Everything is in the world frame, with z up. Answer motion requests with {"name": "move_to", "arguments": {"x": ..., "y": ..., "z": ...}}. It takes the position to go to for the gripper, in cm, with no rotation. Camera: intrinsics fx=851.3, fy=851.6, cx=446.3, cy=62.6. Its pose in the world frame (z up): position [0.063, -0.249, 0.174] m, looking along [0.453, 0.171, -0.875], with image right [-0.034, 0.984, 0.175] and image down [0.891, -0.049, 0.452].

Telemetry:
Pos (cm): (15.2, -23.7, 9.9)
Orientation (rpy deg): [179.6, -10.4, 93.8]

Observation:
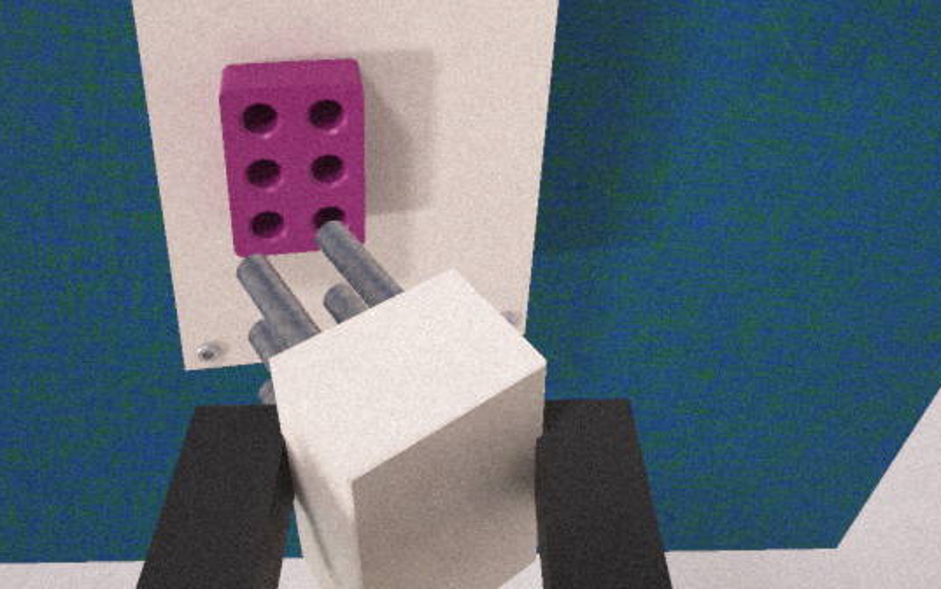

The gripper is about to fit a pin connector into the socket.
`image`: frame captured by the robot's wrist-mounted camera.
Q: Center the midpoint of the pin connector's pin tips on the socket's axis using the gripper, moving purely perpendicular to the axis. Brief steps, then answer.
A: Now at (15.2, -23.7, 9.9)
Move by (0.2, 0.0, 0.0)
x: 15.2 + 0.2 = 15.4
y: -23.7 + 0.0 = -23.7
z: 9.9 + 0.0 = 9.9
So: {"name": "move_to", "arguments": {"x": 15.4, "y": -23.7, "z": 9.9}}

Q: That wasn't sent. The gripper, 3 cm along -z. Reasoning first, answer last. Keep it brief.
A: Now at (15.2, -23.7, 9.9)
Move by (0.0, 0.0, -3.0)
x: 15.2 + 0.0 = 15.2
y: -23.7 + 0.0 = -23.7
z: 9.9 - 3.0 = 6.9
So: {"name": "move_to", "arguments": {"x": 15.2, "y": -23.7, "z": 6.9}}
